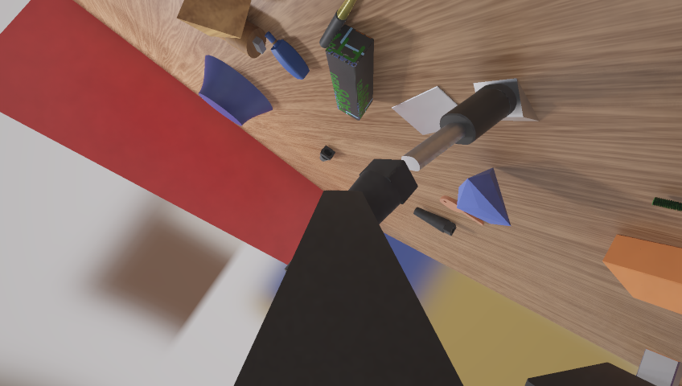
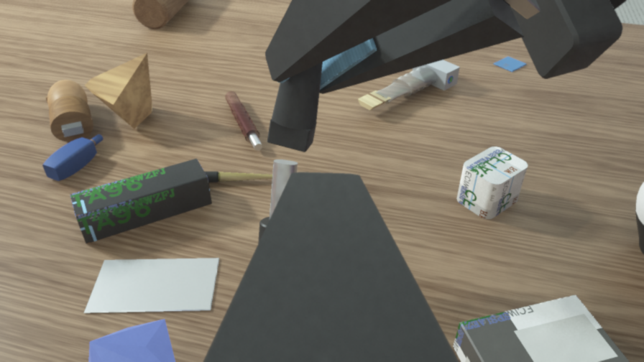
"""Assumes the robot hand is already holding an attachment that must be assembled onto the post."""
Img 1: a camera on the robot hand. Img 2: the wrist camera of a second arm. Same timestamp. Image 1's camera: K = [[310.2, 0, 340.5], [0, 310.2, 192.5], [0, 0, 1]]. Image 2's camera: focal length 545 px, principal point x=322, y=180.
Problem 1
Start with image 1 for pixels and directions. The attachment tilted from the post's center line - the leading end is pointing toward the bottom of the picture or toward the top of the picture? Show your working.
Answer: Leading end at x=395, y=172
10 mm back along its center line: x=379, y=189
If it were straight, that would be at x=375, y=186
The difference has a component of 4.7 px toward the bottom of the picture
At about 2.74 px/mm, that's 4.7 / 2.74 = 1.7 mm
Its back end leans asin(1.7 / 10) = 10° that way, so its leading end points toward the top of the picture
=> up
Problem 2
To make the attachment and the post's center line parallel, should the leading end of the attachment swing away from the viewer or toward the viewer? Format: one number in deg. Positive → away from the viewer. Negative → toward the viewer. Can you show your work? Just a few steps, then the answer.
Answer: If it were straight, the attachment would be seen about 62° from end-on
It's seen about 60° from end-on
Its back end leans 62 - 60 = 2° toward the viewer, so its leading end points away from the viewer
=> -2
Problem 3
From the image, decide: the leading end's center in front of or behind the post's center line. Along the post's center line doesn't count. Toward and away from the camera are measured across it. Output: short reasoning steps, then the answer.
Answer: Image 1: leading end at x=395, y=172, post at x=410, y=163
Image 2: leading end at x=290, y=142, post at x=285, y=162
Let g be the gap along the axis, d the offset away from image 1's camera, and s the offset downward in image 1
s ≈ -0.6 mm
In image 1 it looks 6.2 mm out along the axis: 0.85 g + 0.52 d = 6.2
In image 2 it looks 1.2 mm across the axis (right is positive): -0.97 d + 0.25 s = 1.2
Solving: g = 8.1 mm, d = -1.4 mm
=> in front
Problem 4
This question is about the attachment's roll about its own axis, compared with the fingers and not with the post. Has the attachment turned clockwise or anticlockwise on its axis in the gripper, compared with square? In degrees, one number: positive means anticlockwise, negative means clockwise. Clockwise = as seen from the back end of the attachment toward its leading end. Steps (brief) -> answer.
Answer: Across its leading end, its midline runs from x=388, y=158 to x=402, y=184
Square in the fingers, that would run from x=396, y=161 to x=395, y=182
So it's rolled about 33° anticlockwise
=> +33
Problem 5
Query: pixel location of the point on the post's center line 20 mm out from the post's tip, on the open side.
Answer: x=371, y=191
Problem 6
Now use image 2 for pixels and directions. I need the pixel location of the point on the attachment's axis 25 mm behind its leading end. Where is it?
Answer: x=300, y=83
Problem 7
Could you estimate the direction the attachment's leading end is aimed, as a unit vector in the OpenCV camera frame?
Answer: [-0.18, 0.89, 0.42]
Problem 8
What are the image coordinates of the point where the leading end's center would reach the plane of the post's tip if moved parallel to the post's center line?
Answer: x=288, y=161
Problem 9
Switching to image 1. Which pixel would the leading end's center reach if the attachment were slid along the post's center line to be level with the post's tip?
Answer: x=410, y=161
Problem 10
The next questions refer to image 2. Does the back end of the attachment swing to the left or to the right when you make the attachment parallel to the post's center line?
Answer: left
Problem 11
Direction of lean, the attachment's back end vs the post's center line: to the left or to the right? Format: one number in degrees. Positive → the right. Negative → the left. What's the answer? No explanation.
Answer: +5
